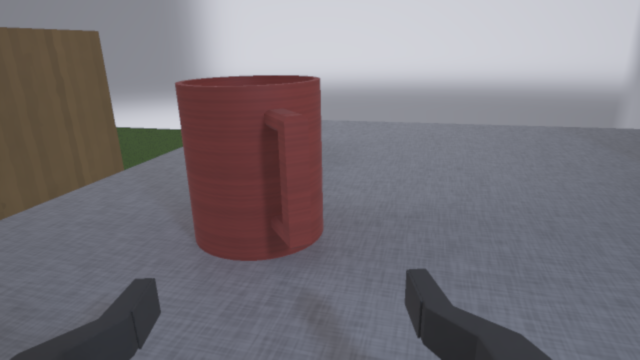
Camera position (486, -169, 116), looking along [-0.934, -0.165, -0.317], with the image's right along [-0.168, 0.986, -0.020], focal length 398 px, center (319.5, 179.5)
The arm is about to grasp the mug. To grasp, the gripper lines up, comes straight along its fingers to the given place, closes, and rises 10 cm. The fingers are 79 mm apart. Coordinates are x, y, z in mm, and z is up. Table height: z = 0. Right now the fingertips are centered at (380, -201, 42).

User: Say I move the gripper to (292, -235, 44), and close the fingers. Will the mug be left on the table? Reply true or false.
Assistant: false

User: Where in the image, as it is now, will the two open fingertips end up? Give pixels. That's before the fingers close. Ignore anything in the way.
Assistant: (189, 190) and (335, 186)
